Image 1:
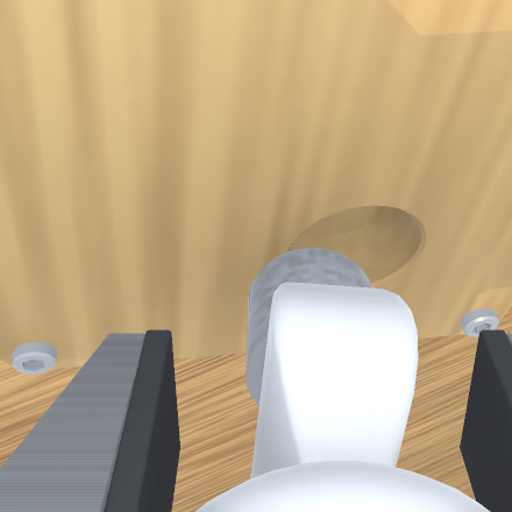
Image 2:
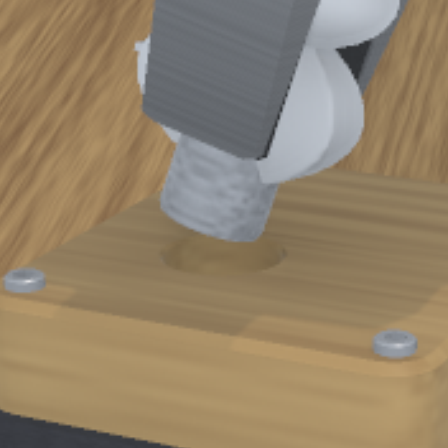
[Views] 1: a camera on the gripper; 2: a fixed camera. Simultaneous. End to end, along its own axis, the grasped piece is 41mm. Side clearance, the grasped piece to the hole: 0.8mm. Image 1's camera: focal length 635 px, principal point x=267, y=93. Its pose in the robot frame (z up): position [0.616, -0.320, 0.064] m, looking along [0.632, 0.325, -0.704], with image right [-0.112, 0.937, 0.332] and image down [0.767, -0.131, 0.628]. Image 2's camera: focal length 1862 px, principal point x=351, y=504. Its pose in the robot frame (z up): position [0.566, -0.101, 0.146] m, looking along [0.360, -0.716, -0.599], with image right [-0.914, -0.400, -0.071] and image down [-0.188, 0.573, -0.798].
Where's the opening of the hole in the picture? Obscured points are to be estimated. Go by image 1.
x=356, y=252
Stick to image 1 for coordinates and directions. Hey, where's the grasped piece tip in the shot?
x=310, y=296
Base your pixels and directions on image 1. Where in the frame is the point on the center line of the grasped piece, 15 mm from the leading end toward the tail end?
x=320, y=404
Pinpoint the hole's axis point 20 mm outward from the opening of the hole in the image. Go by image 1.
x=410, y=431
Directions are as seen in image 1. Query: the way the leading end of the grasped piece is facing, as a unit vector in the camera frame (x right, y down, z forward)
[0.00, -0.40, 0.92]
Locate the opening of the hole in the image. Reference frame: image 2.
x=222, y=253
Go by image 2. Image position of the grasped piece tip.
x=209, y=220
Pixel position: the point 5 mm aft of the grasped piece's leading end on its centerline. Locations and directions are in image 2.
x=220, y=186
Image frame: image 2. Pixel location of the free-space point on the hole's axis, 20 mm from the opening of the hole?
x=218, y=103
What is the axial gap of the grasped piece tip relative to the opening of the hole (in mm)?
2.4
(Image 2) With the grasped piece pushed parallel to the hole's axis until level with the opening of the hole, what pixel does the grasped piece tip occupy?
x=210, y=237
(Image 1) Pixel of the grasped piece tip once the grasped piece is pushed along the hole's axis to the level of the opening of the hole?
x=306, y=278
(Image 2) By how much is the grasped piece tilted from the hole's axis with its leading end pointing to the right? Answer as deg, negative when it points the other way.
-19
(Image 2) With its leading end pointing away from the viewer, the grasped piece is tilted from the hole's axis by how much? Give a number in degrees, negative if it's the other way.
-1
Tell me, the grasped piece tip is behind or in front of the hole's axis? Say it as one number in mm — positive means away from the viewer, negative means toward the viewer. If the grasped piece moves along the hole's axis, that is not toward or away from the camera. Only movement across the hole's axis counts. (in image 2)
6.8
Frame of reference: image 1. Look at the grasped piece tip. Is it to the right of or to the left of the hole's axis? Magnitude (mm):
6.4 mm left
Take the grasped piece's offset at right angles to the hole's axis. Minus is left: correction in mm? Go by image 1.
6.4 mm
